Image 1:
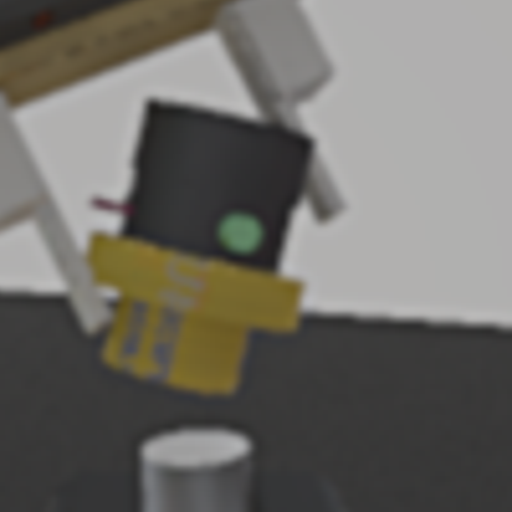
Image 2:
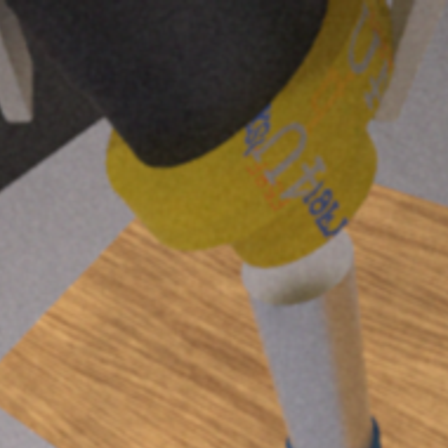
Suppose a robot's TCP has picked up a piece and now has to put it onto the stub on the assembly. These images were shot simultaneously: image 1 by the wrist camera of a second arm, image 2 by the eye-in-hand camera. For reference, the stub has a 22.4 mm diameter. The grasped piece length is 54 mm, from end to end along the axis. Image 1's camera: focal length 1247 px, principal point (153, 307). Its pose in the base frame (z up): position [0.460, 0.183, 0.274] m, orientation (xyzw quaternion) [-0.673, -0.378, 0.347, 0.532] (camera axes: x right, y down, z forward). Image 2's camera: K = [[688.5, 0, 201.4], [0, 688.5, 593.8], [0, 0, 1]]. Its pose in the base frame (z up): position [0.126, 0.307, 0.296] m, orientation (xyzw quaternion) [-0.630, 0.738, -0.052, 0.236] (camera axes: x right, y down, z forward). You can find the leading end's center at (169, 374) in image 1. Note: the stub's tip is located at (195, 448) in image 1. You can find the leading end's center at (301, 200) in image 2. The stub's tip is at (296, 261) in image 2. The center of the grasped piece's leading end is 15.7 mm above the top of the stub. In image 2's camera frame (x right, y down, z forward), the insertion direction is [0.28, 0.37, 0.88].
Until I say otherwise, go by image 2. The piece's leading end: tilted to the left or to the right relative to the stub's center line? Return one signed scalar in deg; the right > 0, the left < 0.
18
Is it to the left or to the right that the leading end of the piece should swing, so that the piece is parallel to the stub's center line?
Left
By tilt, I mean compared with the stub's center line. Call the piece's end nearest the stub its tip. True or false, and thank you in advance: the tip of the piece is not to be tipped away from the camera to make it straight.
False
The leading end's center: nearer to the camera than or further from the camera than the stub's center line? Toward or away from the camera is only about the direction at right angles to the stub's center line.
Nearer
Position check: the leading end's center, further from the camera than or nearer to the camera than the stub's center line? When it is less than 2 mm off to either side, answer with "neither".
Nearer
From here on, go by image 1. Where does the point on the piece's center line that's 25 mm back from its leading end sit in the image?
(197, 258)
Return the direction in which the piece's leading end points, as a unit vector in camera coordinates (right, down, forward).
[-0.23, 0.97, 0.08]
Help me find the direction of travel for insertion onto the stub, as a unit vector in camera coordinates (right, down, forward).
[0.07, 0.98, 0.19]
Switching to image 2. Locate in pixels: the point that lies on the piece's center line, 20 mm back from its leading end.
(241, 101)
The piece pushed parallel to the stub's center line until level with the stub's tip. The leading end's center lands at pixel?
(314, 270)
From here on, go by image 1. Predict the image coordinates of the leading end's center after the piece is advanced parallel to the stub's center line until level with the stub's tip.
(174, 446)
